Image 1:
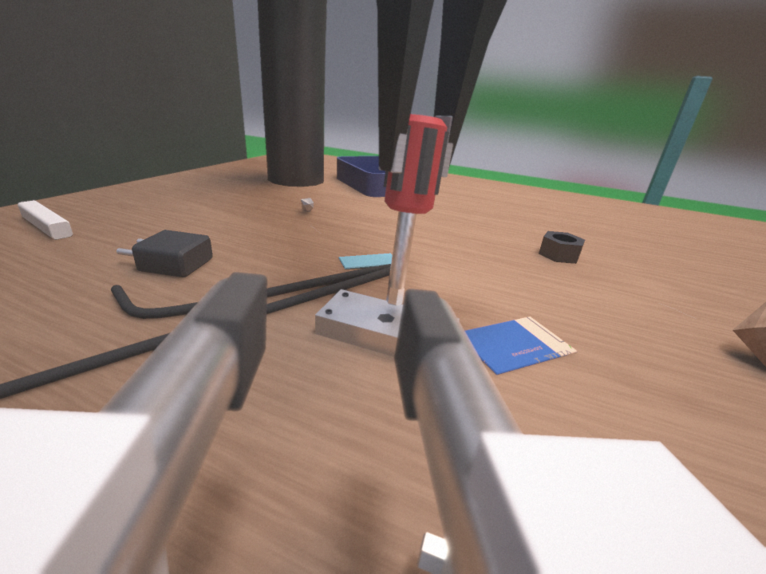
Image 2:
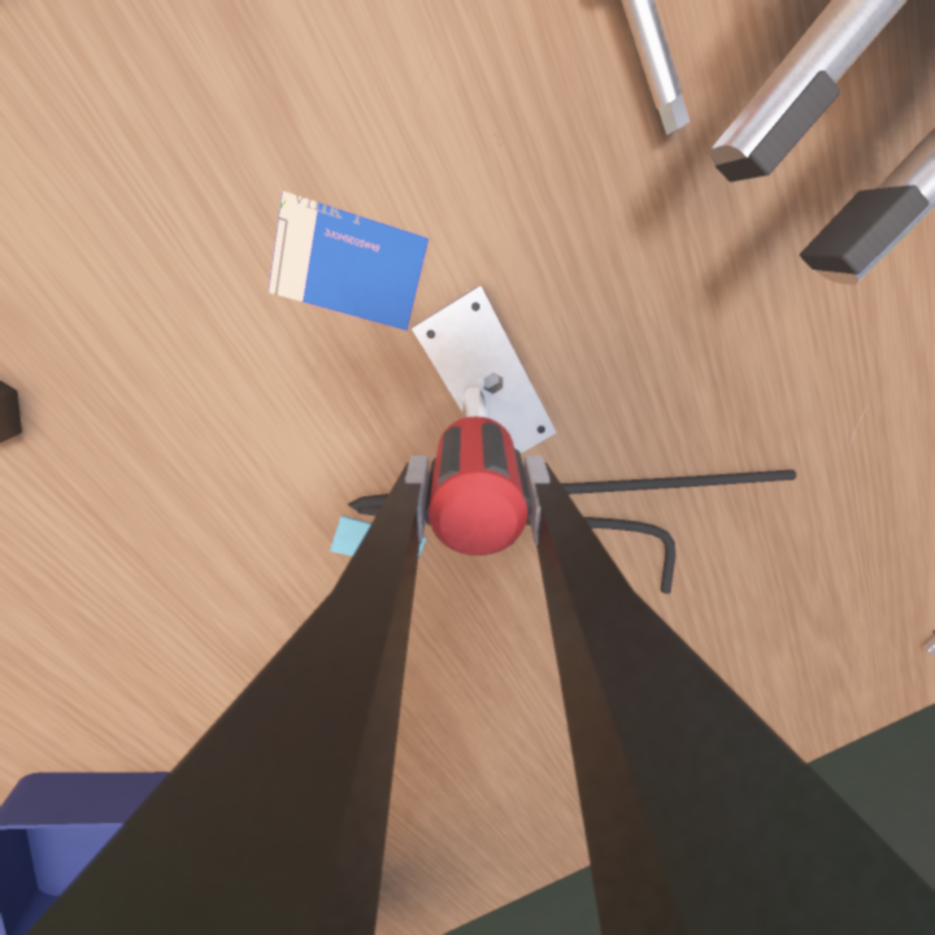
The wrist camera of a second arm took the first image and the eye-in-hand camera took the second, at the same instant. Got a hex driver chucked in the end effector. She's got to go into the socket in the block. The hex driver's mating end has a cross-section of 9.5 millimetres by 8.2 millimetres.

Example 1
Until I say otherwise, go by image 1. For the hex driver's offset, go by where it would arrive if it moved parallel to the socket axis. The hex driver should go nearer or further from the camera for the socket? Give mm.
Nearer, 9.6 mm.

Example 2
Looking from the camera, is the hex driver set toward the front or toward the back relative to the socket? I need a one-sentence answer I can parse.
It is set toward the back.

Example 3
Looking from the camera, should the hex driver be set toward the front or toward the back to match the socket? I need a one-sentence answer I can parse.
It should be set toward the front.

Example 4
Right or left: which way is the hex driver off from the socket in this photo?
It's off to the right.

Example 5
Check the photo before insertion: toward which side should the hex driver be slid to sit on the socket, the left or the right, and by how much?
The left, 3.6 mm

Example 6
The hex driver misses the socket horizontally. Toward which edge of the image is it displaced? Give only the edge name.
right

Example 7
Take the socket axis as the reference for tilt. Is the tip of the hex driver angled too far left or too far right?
Too far left

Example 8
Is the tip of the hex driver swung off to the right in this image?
No.

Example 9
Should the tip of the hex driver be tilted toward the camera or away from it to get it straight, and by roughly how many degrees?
Away from the camera, 9°
